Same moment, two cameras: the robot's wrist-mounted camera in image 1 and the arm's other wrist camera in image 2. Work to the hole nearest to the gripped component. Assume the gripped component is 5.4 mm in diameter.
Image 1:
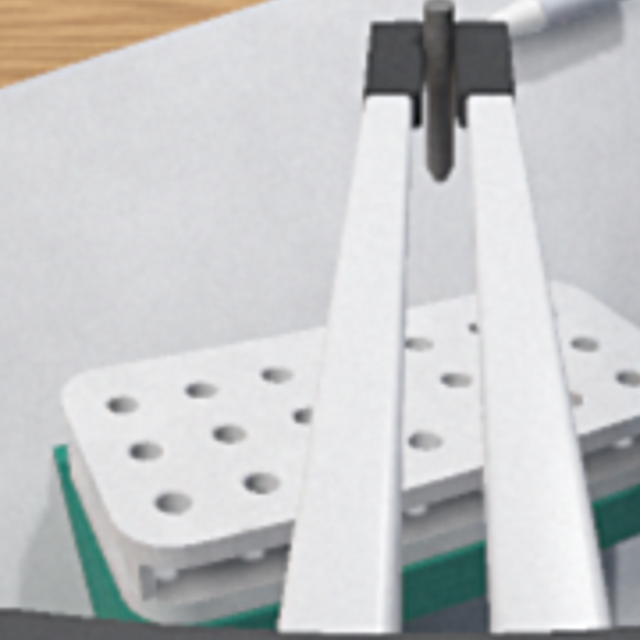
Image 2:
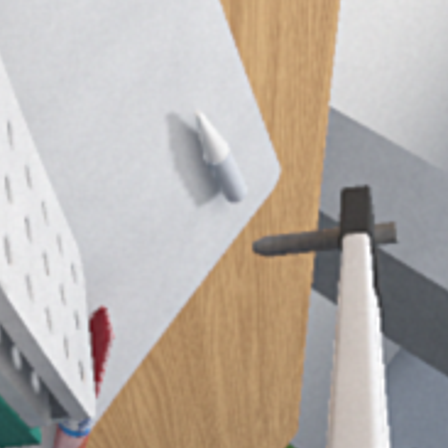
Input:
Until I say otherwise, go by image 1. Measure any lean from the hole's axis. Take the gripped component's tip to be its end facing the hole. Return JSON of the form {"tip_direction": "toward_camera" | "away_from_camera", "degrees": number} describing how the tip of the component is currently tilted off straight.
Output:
{"tip_direction": "away_from_camera", "degrees": 14}

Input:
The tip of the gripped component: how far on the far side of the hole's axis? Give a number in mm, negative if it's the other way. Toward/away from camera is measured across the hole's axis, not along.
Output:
+0.7
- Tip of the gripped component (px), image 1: [440, 178]
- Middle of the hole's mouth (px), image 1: [425, 439]
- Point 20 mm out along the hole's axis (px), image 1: [429, 356]
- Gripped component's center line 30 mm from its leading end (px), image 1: [439, 35]
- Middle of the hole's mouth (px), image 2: [30, 287]
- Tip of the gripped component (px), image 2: [253, 248]
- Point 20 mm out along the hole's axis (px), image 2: [106, 274]
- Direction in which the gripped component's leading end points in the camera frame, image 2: [-0.99, 0.11, 0.04]
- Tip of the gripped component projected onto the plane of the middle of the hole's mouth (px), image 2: [31, 287]
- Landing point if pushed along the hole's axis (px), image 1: [426, 437]

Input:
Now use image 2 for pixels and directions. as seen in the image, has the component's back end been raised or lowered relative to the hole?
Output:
it's been lowered.

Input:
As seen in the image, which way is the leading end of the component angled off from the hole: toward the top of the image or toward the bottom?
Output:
top
